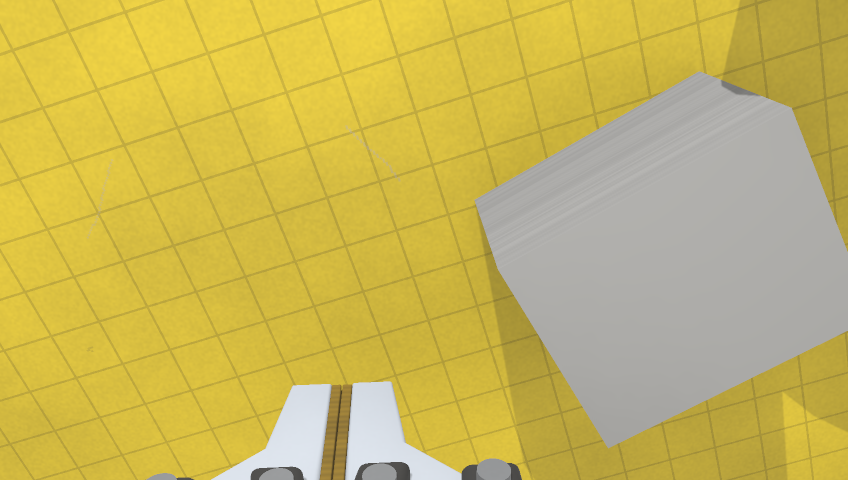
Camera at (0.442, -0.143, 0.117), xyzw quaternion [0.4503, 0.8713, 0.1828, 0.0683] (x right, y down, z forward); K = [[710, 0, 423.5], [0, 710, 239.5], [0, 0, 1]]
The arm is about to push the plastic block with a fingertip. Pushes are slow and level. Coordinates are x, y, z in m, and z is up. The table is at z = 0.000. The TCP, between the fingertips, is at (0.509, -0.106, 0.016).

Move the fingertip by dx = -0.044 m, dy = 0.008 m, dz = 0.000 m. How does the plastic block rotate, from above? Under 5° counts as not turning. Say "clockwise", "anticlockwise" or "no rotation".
clockwise

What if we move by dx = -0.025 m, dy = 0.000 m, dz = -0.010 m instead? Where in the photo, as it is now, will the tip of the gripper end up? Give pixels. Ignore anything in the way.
(429, 290)
